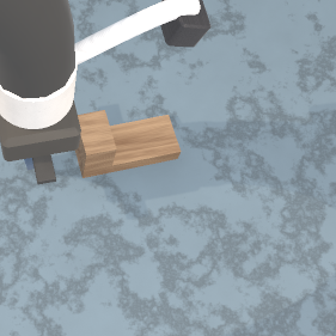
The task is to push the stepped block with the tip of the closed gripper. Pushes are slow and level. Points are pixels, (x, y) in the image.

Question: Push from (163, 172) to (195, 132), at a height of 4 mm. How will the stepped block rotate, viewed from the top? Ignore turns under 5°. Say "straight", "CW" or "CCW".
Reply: CCW
